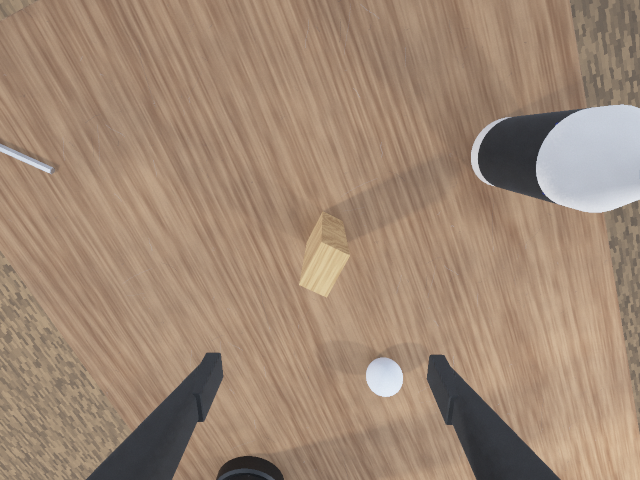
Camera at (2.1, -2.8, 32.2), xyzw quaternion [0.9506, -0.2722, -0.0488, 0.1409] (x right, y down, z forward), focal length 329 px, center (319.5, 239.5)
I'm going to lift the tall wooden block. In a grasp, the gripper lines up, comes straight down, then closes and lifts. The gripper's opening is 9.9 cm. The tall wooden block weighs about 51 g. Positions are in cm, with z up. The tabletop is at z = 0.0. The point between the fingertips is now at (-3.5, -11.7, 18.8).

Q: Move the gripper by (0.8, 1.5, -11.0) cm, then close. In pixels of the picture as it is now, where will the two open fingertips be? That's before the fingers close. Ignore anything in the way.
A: (260, 254) and (386, 255)

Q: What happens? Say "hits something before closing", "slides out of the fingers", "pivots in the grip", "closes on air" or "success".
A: success
